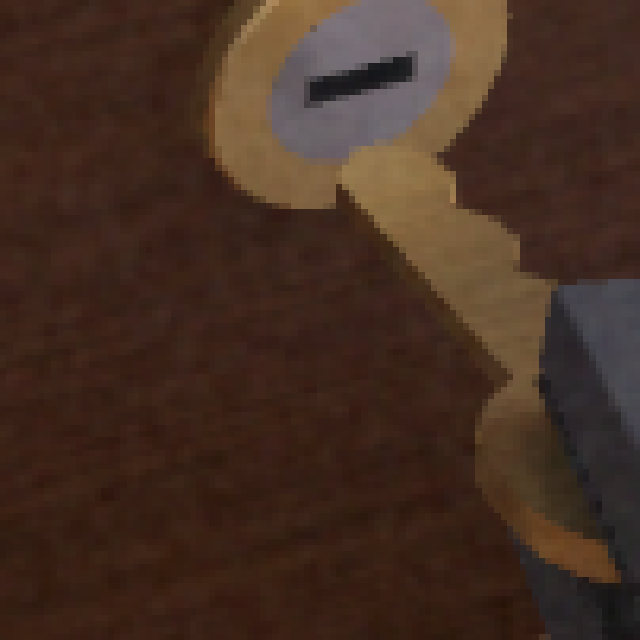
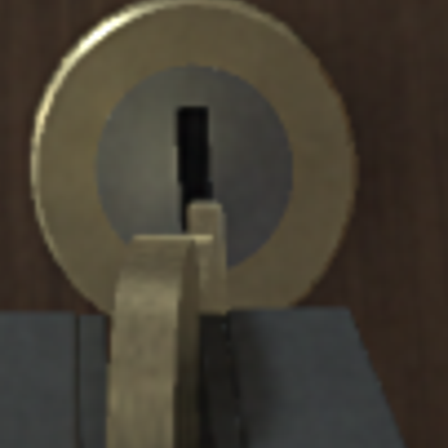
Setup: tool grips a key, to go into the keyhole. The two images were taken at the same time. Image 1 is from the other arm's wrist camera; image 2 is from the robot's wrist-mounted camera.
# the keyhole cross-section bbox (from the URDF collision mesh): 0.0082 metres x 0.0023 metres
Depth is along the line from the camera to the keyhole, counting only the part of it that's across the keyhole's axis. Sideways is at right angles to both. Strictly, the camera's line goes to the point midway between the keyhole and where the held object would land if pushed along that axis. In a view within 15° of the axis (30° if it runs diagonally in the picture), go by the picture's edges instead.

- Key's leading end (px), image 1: (368, 157)
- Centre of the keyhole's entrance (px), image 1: (361, 79)
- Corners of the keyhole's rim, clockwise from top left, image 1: (307, 80), (416, 51), (413, 78), (305, 107)
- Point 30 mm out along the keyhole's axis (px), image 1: (567, 351)
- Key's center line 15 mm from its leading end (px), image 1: (471, 270)
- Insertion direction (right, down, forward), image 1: [-0.32, -0.69, 0.65]
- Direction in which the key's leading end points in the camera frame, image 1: [-0.31, -0.60, 0.74]
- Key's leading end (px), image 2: (210, 240)
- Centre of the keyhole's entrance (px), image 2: (194, 168)
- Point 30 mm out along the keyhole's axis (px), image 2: (225, 302)
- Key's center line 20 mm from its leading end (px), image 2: (188, 342)
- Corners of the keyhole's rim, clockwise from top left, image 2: (174, 107), (207, 105), (214, 230), (181, 232)
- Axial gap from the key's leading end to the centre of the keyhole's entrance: 7.1 mm
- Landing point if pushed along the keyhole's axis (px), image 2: (204, 212)
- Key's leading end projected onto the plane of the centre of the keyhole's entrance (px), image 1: (322, 95)

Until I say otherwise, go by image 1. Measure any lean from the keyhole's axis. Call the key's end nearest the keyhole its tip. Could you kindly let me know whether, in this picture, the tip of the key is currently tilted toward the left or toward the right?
The tip is tilted toward the left.

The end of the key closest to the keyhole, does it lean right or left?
It leans left.

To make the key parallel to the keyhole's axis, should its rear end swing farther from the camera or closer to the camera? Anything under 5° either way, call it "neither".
Farther

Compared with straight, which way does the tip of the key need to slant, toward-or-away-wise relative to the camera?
Toward the camera

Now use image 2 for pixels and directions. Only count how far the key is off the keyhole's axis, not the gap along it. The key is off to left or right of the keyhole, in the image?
Right

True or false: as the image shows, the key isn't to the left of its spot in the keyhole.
True
